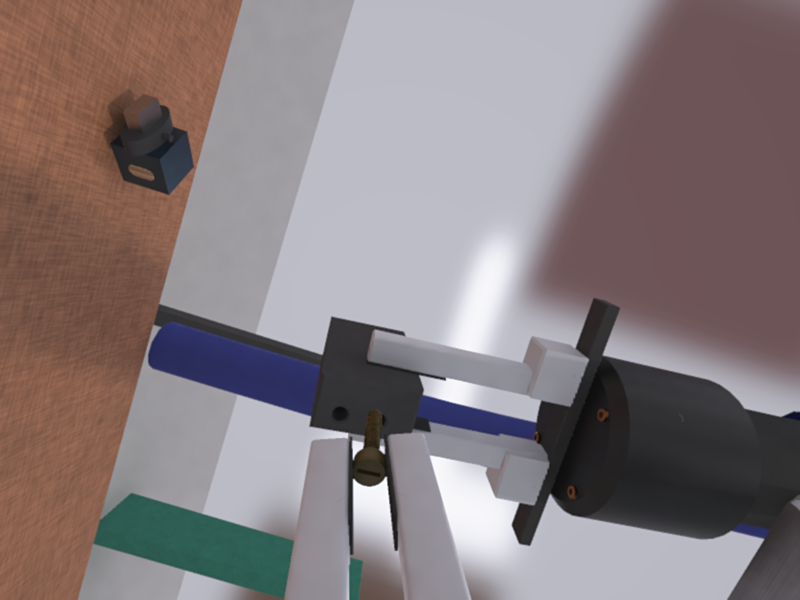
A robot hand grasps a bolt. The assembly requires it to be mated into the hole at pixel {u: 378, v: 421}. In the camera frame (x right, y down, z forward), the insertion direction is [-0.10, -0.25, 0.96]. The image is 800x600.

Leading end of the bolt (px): (374, 415)
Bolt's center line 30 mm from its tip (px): (369, 472)
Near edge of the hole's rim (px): (377, 414)
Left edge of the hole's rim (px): (370, 422)
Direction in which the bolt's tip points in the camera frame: [-0.01, -0.25, 0.97]
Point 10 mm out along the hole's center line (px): (379, 436)
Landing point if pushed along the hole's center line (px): (373, 400)
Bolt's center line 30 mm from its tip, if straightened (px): (379, 471)

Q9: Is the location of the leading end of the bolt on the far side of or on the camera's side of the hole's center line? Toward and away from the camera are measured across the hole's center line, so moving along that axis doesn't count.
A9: Camera's side

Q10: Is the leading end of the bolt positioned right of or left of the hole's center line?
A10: Left
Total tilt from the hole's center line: 5.4°
